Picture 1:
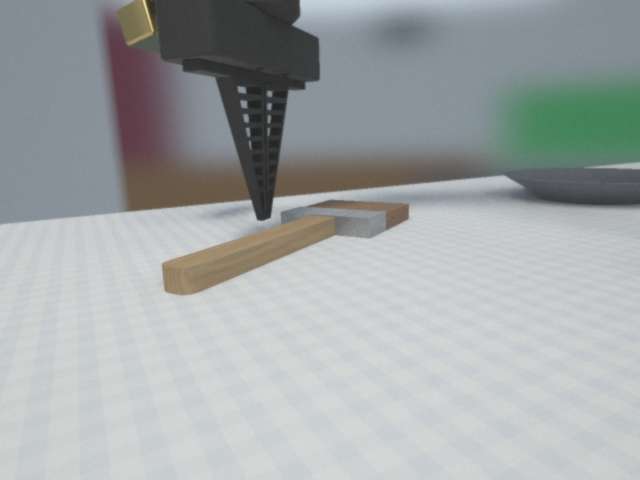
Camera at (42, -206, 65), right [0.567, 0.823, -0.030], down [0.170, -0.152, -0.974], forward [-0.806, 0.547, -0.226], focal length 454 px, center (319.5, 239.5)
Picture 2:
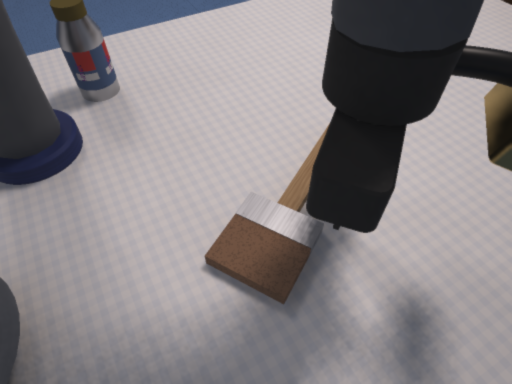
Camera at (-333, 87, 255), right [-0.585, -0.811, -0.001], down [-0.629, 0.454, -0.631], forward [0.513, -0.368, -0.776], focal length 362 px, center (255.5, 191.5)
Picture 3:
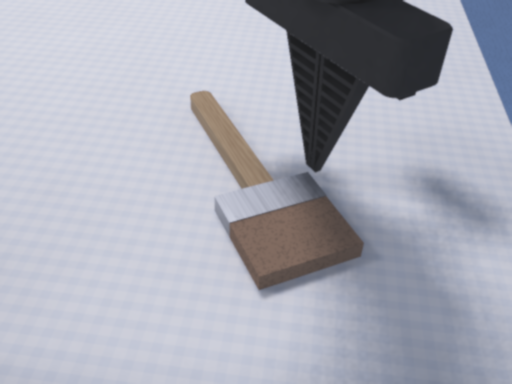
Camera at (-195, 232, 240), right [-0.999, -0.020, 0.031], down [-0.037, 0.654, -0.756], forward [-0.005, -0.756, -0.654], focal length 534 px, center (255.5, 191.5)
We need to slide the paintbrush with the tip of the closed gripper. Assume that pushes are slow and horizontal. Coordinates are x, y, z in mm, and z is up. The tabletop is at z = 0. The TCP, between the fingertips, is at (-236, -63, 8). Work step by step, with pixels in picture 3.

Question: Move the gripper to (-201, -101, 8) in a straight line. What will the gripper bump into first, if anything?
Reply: Path of the gripper's tip: (313, 167) to (263, 134)
Height above the table: 8 mm to 8 mm
Nothing is in the way.
Answer: Nothing
